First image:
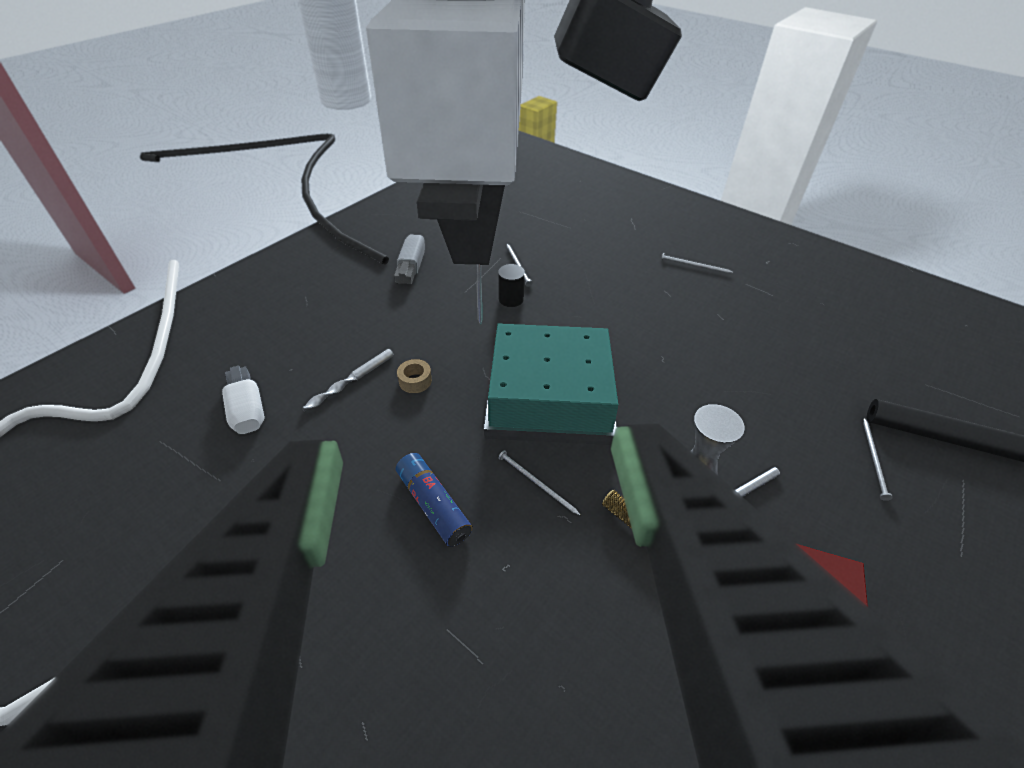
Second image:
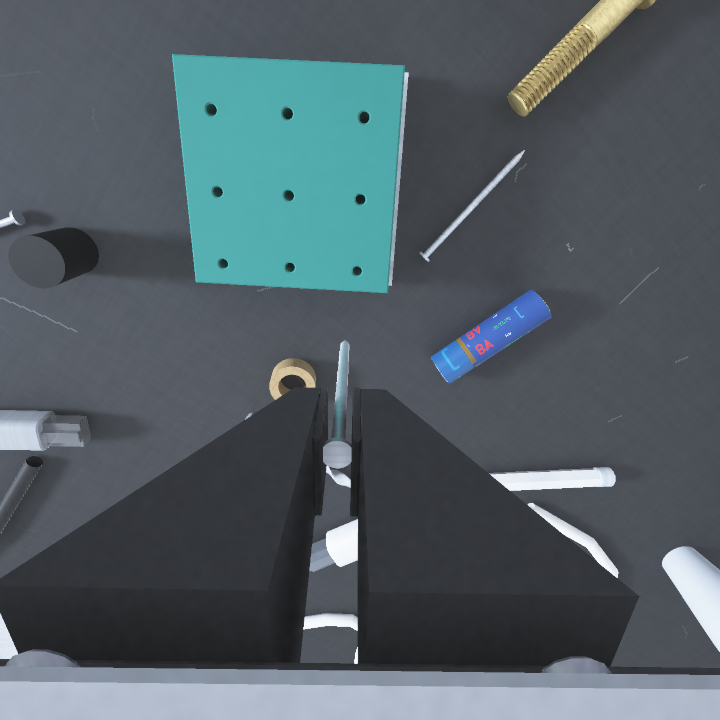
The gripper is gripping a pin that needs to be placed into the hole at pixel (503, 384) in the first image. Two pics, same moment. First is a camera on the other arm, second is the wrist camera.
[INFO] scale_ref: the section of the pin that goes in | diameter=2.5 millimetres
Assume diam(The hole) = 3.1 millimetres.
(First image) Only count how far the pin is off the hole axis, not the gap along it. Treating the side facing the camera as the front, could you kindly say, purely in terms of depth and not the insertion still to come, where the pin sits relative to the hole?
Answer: Behind it
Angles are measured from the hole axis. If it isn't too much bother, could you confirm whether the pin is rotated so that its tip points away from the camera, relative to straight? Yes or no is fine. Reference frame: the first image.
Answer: Yes
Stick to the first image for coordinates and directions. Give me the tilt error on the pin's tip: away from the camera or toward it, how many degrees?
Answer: Away from the camera, 2.6°
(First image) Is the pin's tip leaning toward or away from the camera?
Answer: It's leaning away from the camera.
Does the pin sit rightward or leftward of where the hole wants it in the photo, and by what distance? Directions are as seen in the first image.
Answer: Leftward, 11 mm
